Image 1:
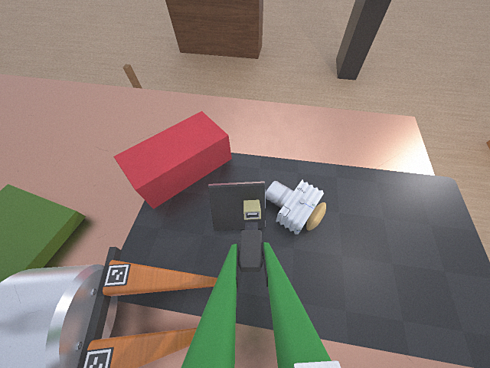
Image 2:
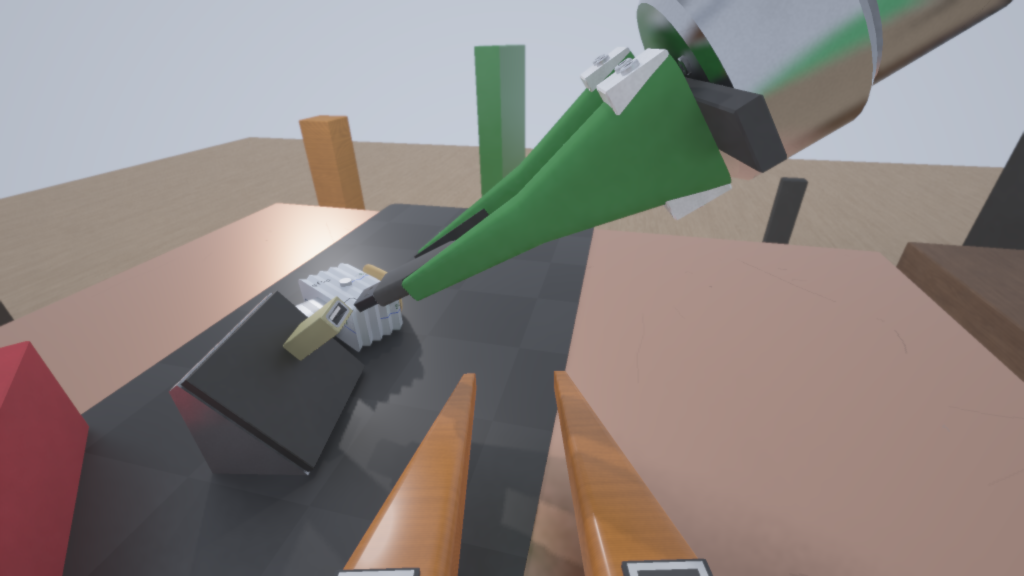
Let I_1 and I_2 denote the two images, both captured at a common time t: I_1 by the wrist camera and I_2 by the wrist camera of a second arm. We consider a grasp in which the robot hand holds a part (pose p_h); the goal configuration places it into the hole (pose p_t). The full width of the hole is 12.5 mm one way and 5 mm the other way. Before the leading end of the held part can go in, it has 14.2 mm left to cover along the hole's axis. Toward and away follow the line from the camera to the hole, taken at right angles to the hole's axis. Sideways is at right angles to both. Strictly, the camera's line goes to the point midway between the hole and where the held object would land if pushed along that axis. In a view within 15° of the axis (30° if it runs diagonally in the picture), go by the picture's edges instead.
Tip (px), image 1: [251, 224]
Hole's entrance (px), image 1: [252, 215]
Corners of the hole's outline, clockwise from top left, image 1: [246, 213], [258, 212], [258, 217], [246, 217]
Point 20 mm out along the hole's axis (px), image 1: [253, 225]
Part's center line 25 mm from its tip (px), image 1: [250, 243]
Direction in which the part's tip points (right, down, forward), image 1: [0.02, -0.52, 0.85]
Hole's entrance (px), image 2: [338, 313]
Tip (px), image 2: [361, 300]
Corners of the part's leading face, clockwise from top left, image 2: [363, 289], [370, 297], [359, 313], [352, 304]
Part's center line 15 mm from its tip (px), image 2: [389, 287]
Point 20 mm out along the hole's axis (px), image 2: [369, 289]
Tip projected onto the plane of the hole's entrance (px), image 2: [339, 317]
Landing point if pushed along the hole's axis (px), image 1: [251, 216]
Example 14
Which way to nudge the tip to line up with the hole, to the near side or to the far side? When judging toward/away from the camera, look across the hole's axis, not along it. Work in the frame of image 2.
Far side
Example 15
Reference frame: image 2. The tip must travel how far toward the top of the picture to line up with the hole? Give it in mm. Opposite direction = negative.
1.8
